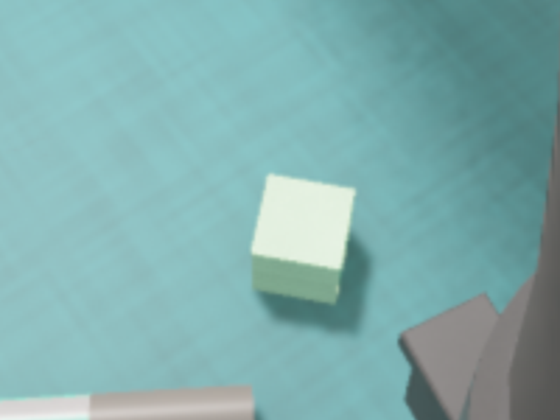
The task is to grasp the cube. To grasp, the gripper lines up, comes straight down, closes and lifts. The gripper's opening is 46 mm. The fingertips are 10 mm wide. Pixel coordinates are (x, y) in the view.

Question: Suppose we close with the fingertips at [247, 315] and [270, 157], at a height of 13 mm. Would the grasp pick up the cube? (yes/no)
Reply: yes
